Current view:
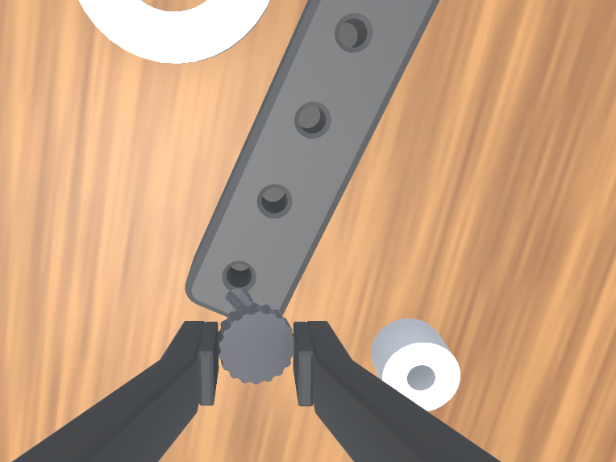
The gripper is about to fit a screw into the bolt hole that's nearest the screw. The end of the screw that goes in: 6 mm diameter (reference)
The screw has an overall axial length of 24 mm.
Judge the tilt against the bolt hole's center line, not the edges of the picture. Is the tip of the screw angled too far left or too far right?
Too far left
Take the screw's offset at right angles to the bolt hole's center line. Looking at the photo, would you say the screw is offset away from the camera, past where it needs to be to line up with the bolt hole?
No
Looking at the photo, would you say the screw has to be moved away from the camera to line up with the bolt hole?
Yes
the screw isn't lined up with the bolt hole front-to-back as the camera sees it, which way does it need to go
back, away from the camera
